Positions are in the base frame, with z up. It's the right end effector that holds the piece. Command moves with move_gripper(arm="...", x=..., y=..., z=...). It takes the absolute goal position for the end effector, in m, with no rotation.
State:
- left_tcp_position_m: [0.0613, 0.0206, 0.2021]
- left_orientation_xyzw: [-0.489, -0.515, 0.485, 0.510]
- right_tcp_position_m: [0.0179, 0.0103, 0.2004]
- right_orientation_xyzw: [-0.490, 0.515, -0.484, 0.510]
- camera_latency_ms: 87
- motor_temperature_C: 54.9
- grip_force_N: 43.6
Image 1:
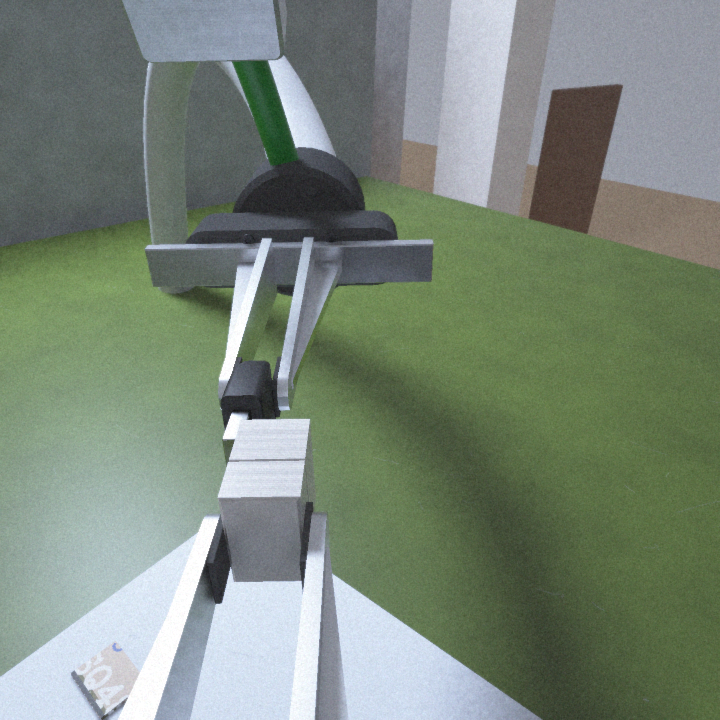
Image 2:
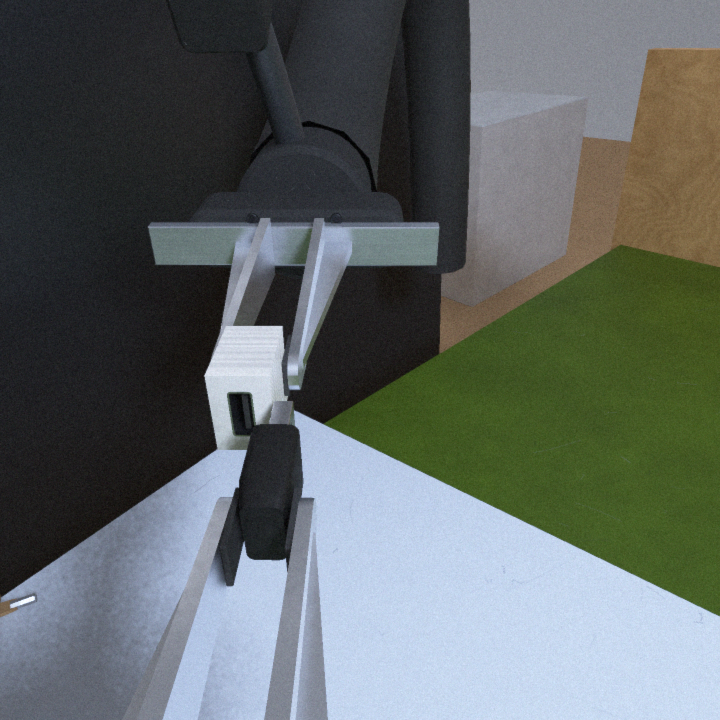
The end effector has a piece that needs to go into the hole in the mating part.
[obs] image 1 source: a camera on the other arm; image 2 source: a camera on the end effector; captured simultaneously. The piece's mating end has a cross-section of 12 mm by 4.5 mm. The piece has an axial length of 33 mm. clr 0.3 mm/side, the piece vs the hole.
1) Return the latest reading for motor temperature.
54.9 C
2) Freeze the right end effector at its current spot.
move_gripper(arm="right", x=0.0179, y=0.0103, z=0.2004)
